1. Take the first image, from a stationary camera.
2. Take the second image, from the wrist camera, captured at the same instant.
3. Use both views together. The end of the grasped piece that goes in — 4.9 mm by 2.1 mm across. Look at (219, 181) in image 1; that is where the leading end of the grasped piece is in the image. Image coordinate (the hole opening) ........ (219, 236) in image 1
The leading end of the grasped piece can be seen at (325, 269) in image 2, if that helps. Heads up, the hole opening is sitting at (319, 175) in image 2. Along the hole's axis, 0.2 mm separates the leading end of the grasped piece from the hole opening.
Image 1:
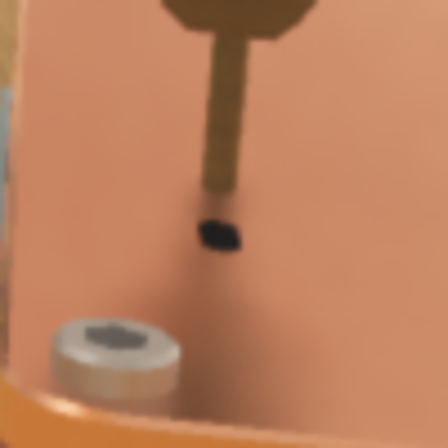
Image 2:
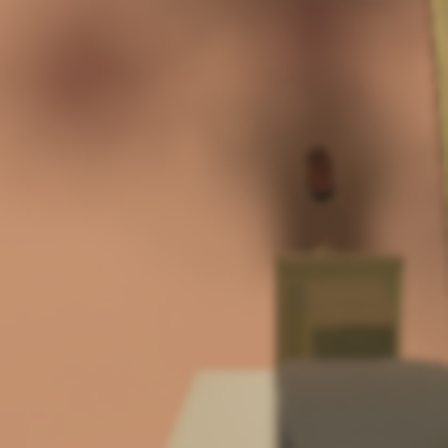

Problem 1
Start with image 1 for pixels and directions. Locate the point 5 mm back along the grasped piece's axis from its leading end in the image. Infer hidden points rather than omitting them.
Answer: (227, 93)
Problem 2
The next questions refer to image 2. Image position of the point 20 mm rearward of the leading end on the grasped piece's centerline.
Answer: (342, 348)
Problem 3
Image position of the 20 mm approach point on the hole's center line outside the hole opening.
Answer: (328, 240)
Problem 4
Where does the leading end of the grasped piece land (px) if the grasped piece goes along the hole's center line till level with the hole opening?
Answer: (325, 268)
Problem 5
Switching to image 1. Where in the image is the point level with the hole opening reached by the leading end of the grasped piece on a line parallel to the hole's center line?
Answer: (219, 184)
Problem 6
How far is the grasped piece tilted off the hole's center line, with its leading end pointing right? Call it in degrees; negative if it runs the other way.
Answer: 2
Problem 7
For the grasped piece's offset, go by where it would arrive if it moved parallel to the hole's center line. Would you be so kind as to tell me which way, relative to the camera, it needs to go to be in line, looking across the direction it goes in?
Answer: Toward the camera
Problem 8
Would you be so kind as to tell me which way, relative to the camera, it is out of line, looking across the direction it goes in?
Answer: Away from the camera
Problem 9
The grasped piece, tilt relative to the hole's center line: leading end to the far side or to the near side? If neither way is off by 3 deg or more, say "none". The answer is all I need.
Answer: none
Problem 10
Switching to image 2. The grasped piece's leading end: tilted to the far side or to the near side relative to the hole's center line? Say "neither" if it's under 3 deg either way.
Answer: neither
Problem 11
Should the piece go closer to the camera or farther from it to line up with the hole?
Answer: Closer
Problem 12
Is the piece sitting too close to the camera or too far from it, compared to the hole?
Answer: Too far
